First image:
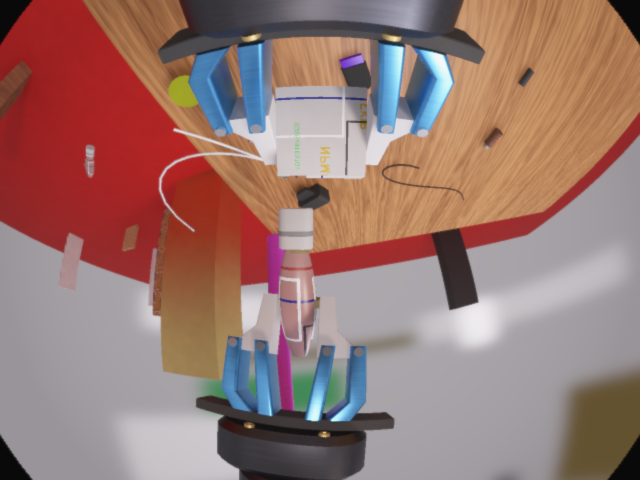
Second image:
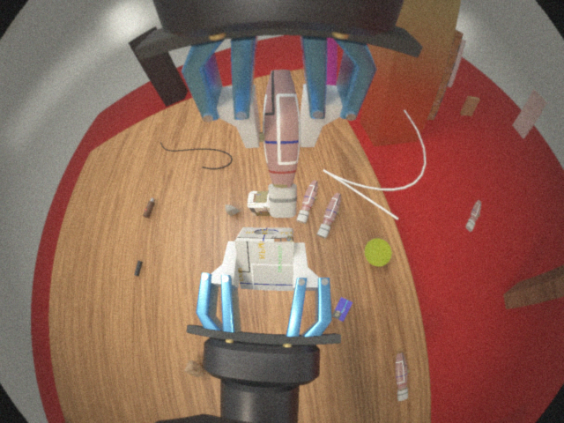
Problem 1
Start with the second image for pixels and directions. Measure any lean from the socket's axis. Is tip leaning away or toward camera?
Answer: away

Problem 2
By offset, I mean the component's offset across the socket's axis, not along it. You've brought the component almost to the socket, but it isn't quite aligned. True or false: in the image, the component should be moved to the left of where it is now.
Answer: True

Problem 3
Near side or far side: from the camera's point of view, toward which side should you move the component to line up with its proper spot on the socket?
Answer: Far side
